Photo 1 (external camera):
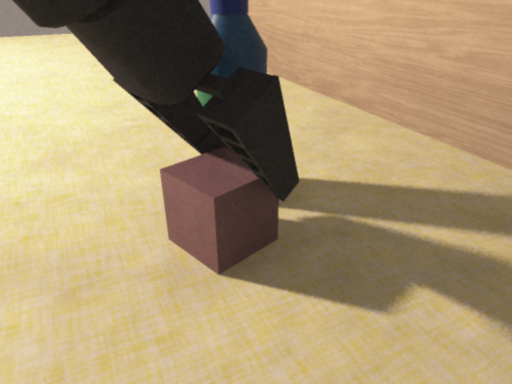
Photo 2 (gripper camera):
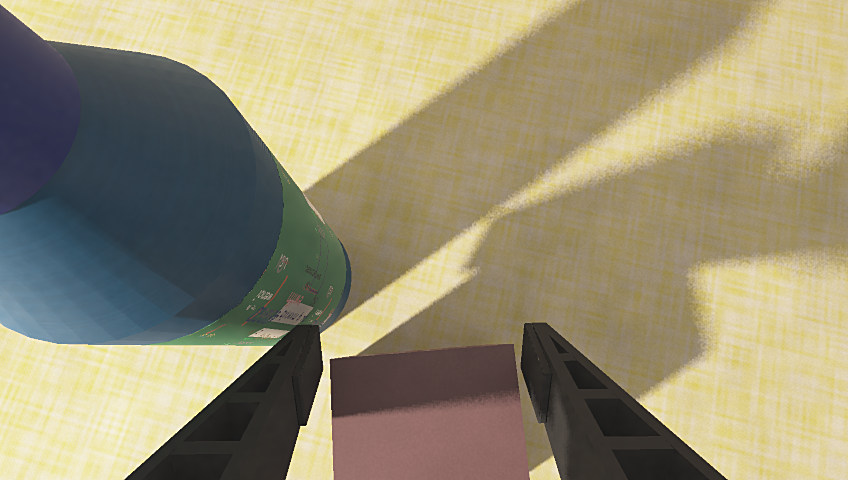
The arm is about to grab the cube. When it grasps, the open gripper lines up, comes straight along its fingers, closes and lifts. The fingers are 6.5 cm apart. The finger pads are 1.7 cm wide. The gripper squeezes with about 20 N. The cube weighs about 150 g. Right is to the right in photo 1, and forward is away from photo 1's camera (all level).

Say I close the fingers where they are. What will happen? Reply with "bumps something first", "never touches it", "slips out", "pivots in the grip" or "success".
success
